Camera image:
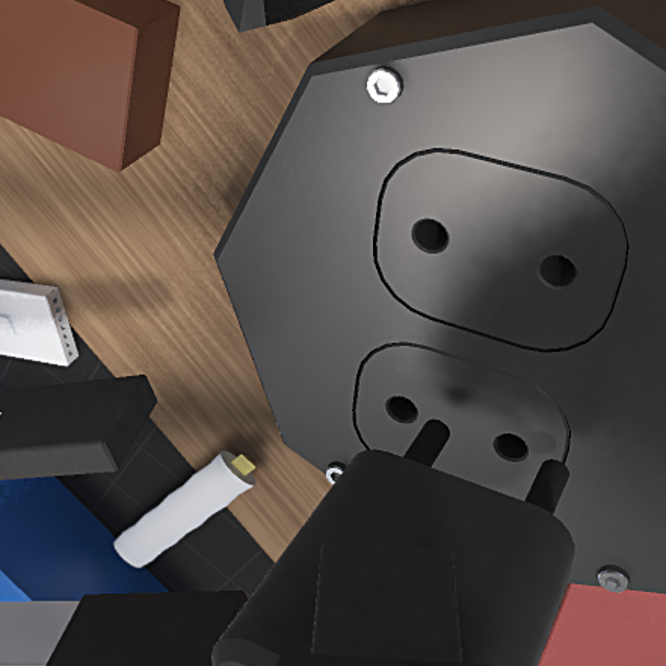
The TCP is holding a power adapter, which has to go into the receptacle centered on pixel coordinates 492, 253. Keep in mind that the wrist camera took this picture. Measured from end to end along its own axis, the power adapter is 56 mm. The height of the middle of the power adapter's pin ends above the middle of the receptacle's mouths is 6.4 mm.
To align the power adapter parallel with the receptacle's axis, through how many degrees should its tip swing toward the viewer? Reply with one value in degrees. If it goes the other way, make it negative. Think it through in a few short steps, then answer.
Tip at (495, 448)
20 mm back along its center line: (449, 533)
If it were straight, that would be at (458, 539)
The difference has a component of 1.4 px toward the viewer
At about 4.86 px/mm, that's 1.4 / 4.86 = 0.3 mm
Its tail end leans asin(0.3 / 20) = 1° that way, so its tip points away from the viewer
Answer: +1

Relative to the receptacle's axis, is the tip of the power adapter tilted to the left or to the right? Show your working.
Tip at (495, 448)
20 mm back along its center line: (449, 533)
If it were straight, that would be at (458, 539)
The difference has a component of 10.7 px to the left
At about 7.45 px/mm, that's 10.7 / 7.45 = 1.4 mm
Its tail end leans asin(1.4 / 20) = 4° that way, so its tip points to the right
Answer: Right

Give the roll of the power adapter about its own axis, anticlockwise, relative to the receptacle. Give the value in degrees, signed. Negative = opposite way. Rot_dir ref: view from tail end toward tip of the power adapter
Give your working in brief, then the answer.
Across its tip, its midline runs from (426, 424) to (569, 473)
Matched to the receptacle, that would run from (426, 420) to (568, 477)
So it's rolled about 4° anticlockwise
Answer: +4

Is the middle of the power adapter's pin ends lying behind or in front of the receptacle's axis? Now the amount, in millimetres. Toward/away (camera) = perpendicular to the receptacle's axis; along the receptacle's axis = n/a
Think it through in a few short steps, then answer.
Tip at (495, 448), receptacle at (492, 253)
Gap along the axis ≈ 6.4 mm
Pushed straight in, it lands at (505, 423)
Its miss has a component of 147.5 px away from the viewer
Scale that way ≈ 5.25 px/mm
Offset = 147.5 / 5.25 = 28.1 mm
Answer: Behind, 28.1 mm
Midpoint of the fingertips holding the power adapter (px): (381, 636)
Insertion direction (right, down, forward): [0.41, -0.49, 0.77]
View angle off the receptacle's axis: 32 degrees
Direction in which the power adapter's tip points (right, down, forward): [0.47, -0.45, 0.76]
